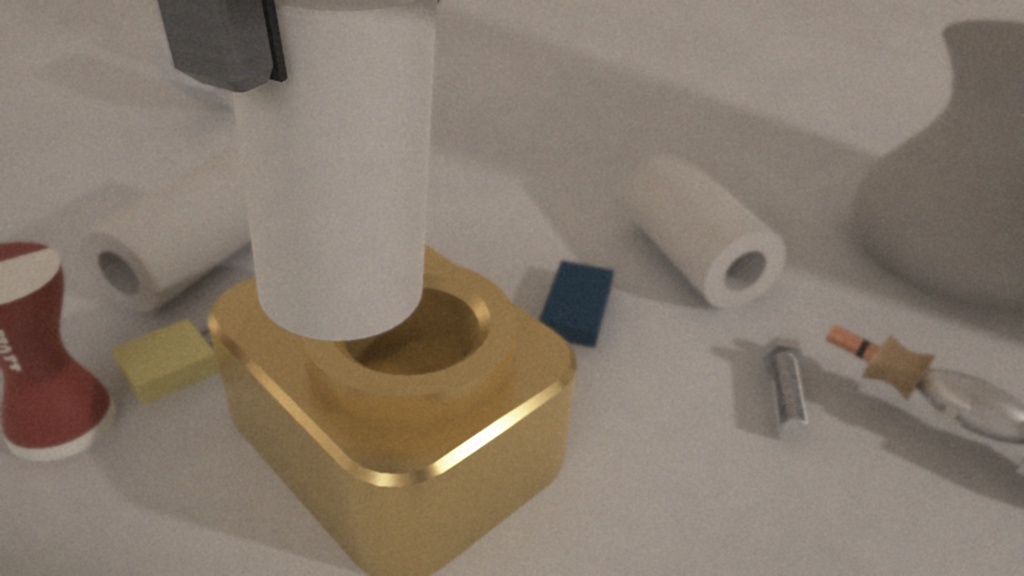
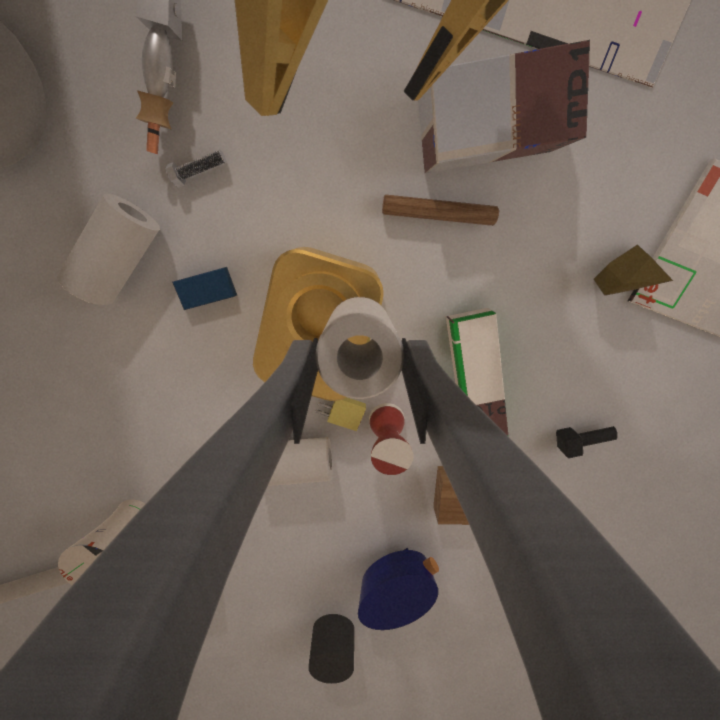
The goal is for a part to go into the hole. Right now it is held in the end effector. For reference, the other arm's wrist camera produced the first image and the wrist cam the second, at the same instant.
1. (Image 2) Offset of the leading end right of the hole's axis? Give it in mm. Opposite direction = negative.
18
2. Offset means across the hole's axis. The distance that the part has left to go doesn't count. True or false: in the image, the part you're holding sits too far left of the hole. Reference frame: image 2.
False
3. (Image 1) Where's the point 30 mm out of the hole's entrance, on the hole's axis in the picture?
(405, 180)
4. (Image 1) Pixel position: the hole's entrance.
(410, 320)
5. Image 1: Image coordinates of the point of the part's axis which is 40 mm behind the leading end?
(332, 36)
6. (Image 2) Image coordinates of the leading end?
(359, 328)
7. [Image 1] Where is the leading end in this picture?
(341, 285)
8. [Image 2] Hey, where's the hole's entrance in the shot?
(319, 318)
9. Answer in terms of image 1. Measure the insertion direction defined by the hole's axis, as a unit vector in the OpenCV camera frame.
[-0.05, 0.80, 0.60]
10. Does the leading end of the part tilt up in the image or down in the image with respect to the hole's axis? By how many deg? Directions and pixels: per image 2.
down, 4°
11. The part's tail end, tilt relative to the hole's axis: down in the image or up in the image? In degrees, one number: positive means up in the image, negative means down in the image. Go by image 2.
4
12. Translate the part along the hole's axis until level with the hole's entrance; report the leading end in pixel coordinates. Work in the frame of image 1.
(351, 376)
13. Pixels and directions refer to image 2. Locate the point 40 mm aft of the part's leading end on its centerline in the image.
(359, 351)
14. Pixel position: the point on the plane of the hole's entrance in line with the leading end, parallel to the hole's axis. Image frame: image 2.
(359, 318)
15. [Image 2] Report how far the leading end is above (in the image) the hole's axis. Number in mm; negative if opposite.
0
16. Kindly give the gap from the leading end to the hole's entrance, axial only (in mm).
20 mm
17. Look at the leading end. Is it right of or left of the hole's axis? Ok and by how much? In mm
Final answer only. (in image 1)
left, 11 mm
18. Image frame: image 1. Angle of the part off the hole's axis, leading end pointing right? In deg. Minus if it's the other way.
-3
